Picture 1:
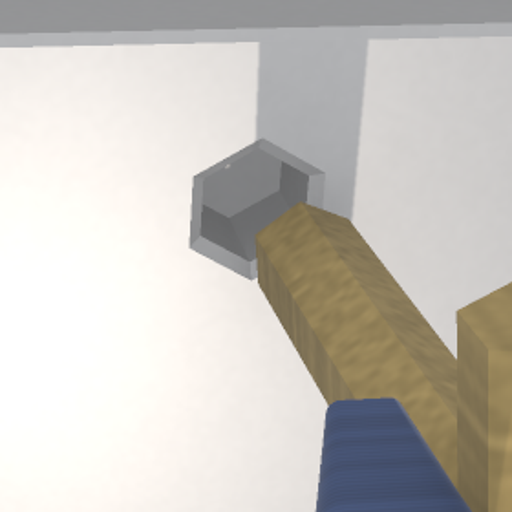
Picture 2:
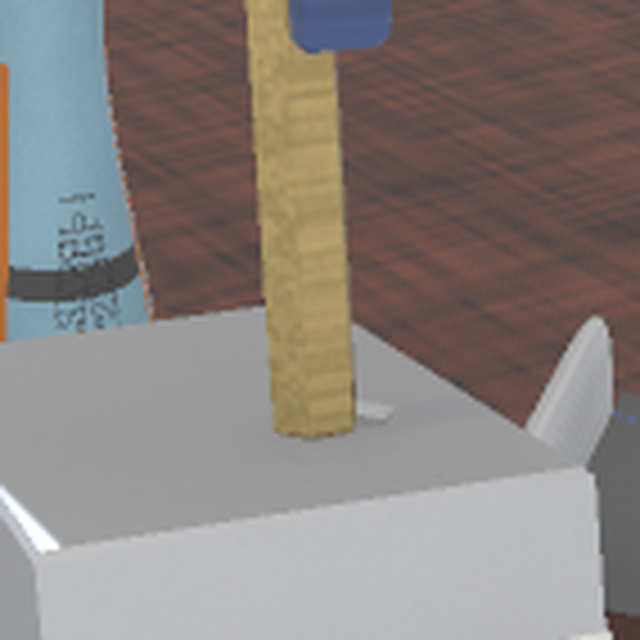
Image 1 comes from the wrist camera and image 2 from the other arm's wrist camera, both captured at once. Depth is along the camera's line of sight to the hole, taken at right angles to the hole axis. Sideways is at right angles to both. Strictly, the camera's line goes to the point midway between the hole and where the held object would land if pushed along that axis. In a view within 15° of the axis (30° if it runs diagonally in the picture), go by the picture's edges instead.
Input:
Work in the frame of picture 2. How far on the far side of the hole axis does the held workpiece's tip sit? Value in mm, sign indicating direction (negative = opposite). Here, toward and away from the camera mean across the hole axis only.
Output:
-3.8

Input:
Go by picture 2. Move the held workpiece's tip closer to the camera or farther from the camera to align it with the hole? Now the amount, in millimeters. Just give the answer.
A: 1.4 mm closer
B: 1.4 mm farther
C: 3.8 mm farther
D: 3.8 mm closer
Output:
C

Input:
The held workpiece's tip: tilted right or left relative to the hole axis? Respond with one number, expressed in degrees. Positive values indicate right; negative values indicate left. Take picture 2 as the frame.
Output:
-1

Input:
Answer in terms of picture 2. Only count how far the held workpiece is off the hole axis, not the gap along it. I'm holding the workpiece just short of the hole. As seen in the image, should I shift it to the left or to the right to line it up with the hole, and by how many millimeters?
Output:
To the right, 1.7 mm

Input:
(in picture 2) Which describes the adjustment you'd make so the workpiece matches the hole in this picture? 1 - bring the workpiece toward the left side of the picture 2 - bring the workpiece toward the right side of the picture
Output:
2

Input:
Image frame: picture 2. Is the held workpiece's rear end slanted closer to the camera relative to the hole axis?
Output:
yes

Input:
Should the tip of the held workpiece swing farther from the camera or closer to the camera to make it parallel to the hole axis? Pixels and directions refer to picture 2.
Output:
closer

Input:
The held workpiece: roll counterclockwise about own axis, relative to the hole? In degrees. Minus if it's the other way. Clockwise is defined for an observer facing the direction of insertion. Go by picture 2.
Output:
8

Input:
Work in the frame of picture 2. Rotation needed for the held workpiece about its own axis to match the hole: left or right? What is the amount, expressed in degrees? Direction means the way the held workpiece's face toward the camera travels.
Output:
left, 8°
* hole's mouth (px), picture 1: (256, 210)
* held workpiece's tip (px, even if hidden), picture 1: (301, 249)
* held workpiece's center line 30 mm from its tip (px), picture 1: (456, 482)
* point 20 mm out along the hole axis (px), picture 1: (329, 349)
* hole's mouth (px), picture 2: (336, 416)
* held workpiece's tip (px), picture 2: (315, 427)
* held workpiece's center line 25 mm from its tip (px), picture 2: (296, 110)
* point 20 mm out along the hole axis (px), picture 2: (315, 166)
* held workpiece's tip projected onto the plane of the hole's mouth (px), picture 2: (315, 430)
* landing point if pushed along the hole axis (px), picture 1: (300, 247)

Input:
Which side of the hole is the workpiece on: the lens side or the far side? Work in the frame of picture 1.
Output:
the far side
